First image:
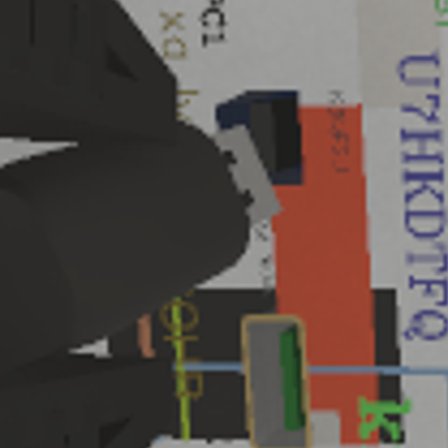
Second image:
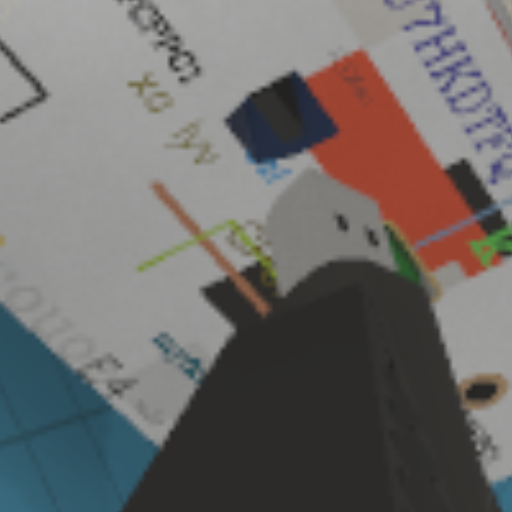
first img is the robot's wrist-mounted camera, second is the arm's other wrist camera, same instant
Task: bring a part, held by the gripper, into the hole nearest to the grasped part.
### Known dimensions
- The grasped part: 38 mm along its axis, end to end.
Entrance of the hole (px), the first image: (259, 138)
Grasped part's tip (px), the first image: (227, 182)
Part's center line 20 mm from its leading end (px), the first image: (118, 227)
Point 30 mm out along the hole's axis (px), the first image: (97, 175)
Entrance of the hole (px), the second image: (279, 122)
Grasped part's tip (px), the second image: (314, 208)
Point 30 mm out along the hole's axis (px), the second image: (339, 379)
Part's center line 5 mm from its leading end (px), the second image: (326, 250)
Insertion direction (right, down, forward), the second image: [-0.14, -0.77, 0.62]
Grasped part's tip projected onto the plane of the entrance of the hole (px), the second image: (298, 141)
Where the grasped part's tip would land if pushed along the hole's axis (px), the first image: (265, 171)
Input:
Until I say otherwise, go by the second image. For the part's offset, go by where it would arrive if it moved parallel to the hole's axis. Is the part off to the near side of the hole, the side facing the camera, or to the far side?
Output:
far
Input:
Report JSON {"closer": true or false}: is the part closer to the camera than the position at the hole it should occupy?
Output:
{"closer": false}
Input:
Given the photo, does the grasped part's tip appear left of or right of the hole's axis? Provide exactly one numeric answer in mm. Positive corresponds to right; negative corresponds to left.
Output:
1.3
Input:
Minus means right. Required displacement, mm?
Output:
1.3 mm
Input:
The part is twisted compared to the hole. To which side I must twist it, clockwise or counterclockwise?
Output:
Clockwise
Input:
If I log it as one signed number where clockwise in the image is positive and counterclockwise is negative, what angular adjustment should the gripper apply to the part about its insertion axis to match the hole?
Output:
20°
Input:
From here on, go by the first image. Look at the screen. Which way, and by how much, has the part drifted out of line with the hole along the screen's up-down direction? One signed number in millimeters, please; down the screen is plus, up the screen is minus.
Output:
+3.0 mm
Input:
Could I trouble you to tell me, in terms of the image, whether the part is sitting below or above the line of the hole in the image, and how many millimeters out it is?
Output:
Below, 3.0 mm
